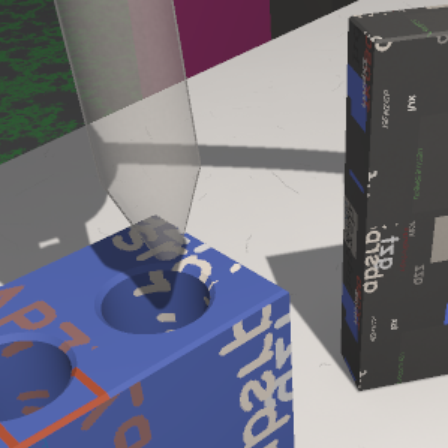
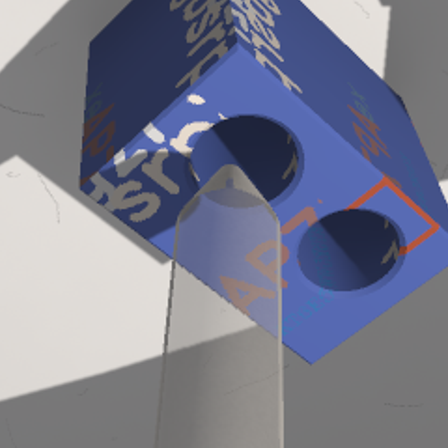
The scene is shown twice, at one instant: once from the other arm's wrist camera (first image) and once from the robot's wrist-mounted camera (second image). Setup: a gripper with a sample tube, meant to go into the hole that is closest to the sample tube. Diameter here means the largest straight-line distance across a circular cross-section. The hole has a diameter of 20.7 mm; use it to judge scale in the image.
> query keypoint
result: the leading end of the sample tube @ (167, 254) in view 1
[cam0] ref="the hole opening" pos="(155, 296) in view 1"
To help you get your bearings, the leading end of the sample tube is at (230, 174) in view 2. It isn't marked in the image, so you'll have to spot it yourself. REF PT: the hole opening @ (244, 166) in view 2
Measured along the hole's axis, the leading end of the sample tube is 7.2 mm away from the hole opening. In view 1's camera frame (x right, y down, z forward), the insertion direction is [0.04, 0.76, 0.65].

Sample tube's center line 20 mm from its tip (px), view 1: (145, 149)
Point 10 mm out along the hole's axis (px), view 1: (147, 251)
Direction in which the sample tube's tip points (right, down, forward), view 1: [0.11, 0.82, 0.57]
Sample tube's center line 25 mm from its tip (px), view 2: (226, 265)
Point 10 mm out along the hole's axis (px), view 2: (249, 195)
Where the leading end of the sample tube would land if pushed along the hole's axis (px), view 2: (227, 153)
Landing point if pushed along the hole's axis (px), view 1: (172, 286)
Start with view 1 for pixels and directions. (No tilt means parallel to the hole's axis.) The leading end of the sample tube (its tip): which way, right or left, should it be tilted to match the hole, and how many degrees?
Left, 3°
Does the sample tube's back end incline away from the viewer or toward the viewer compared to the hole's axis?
Away
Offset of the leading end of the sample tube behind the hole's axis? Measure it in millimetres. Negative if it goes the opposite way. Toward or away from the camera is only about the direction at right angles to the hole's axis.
2.5
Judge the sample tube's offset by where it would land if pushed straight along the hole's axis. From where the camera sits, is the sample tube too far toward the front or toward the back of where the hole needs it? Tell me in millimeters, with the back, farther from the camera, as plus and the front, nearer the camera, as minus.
+2.5 mm
